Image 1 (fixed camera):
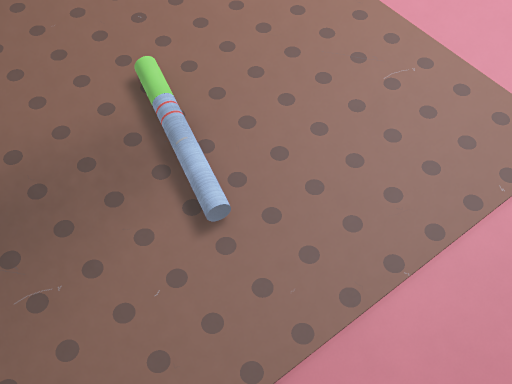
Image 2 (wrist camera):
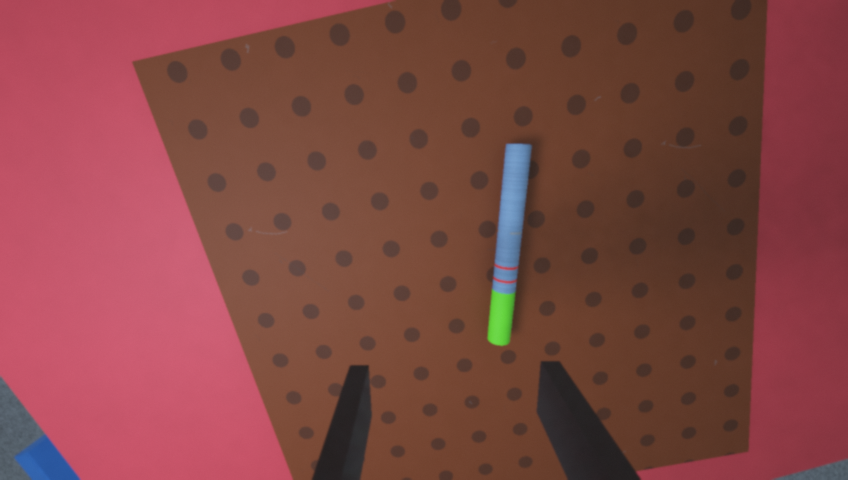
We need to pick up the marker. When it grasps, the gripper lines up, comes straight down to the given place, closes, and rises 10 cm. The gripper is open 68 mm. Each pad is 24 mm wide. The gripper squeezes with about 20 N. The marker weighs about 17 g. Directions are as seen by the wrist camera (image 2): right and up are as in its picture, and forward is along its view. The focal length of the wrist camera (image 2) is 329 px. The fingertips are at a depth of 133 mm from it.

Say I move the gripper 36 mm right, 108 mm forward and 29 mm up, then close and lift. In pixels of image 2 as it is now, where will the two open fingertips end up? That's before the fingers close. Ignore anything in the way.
(443, 283) and (536, 281)

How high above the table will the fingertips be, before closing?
2 mm

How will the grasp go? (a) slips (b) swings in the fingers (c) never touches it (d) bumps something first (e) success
e
